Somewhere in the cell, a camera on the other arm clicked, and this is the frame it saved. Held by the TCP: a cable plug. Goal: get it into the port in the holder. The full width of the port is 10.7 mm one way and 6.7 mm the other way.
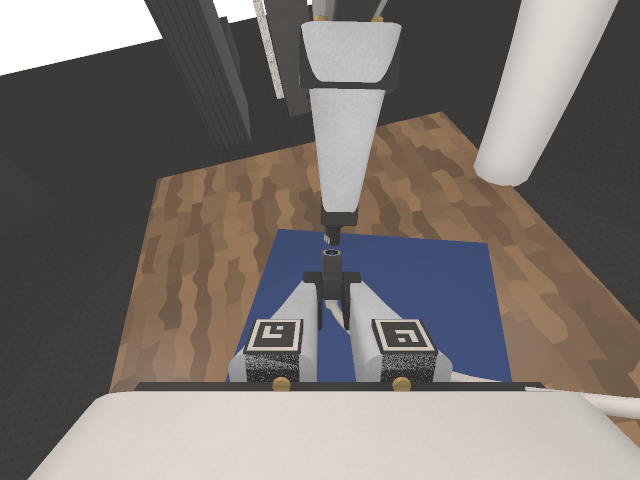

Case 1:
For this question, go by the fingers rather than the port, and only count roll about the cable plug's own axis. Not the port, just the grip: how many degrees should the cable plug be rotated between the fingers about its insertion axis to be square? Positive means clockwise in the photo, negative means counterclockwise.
21.5°
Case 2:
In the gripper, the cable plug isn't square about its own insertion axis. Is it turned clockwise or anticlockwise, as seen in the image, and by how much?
anticlockwise, 21.5°
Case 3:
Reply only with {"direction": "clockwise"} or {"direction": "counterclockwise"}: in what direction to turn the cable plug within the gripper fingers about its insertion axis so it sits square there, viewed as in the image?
{"direction": "clockwise"}
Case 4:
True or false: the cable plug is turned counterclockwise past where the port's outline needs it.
True
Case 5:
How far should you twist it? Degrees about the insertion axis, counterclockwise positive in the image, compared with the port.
-21.5
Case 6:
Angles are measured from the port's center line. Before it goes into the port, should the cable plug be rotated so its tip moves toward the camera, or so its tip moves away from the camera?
It should be rotated so its tip moves toward the camera.
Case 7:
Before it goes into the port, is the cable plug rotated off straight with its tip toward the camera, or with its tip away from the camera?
It's rotated with its tip away from the camera.
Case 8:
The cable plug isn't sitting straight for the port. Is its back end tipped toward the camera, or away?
Toward
